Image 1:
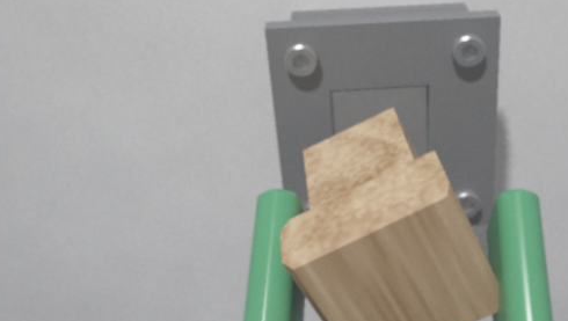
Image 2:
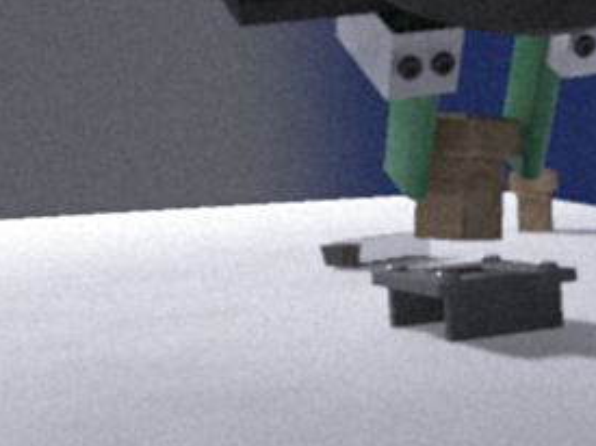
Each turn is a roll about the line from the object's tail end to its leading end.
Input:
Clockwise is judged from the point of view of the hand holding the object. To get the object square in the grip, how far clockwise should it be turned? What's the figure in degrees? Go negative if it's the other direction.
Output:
+24
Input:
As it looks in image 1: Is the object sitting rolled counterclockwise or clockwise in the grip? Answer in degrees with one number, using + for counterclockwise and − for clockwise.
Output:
+24
